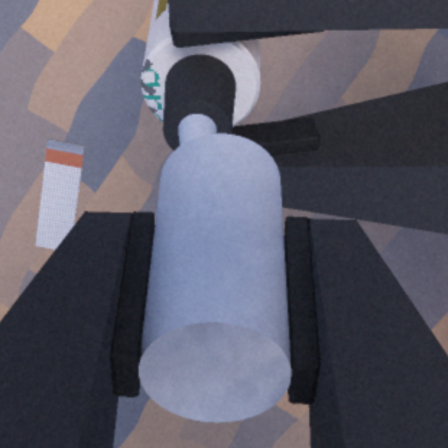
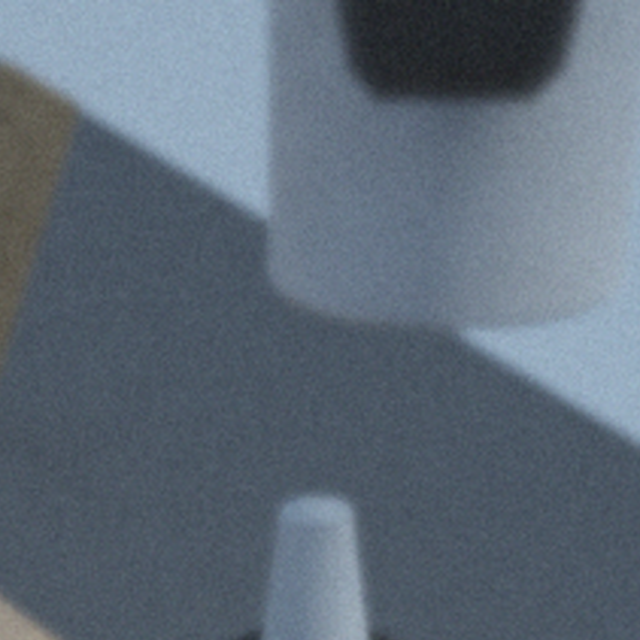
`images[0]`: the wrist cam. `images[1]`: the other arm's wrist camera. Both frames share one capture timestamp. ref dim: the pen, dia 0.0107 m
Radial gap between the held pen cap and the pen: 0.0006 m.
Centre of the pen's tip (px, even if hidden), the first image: (194, 163)
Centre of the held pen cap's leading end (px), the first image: (220, 182)
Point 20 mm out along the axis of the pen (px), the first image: (187, 265)
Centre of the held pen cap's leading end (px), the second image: (444, 280)
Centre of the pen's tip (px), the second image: (315, 509)
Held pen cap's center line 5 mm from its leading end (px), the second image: (450, 149)
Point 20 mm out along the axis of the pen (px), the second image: (319, 29)
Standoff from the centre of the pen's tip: 11 mm
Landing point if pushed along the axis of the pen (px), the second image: (432, 541)
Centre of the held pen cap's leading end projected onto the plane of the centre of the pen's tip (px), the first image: (222, 130)

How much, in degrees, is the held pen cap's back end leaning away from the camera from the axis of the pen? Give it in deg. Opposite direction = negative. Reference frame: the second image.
0

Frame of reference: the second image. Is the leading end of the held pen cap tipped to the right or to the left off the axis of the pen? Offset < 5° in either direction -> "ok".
ok

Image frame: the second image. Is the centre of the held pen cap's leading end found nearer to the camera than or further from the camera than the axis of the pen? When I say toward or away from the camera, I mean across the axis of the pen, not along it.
Nearer
